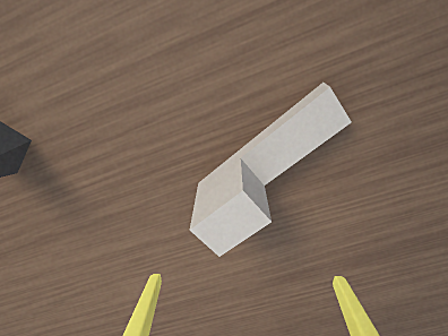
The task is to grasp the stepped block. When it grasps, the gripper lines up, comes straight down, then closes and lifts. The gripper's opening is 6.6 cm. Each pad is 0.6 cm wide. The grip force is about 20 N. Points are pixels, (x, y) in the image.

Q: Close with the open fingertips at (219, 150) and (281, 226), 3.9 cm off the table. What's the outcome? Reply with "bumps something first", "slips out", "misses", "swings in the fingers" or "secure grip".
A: secure grip
